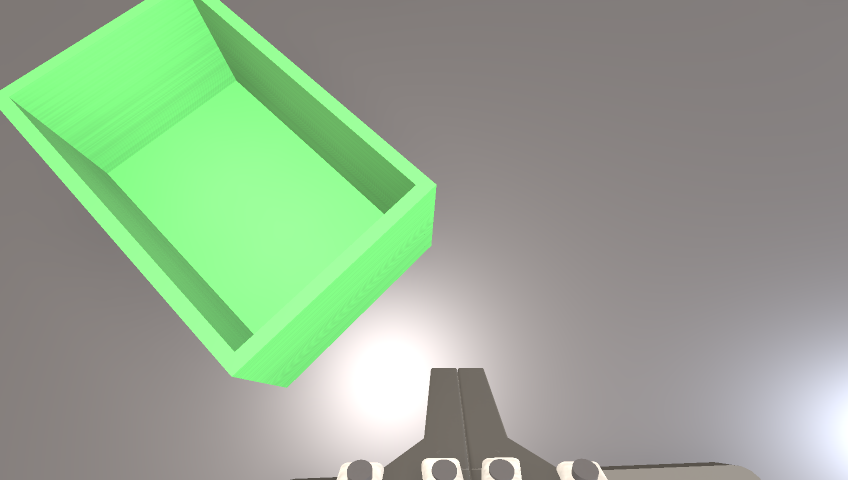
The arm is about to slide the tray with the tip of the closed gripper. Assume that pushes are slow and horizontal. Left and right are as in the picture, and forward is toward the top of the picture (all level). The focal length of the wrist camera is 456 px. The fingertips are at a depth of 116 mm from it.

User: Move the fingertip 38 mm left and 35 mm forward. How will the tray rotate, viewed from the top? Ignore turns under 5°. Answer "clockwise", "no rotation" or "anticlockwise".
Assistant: no rotation

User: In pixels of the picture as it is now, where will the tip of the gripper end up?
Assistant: (317, 263)

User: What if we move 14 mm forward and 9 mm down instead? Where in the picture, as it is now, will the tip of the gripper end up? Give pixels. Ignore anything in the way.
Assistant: (452, 343)

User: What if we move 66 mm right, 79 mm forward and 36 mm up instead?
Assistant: (728, 46)
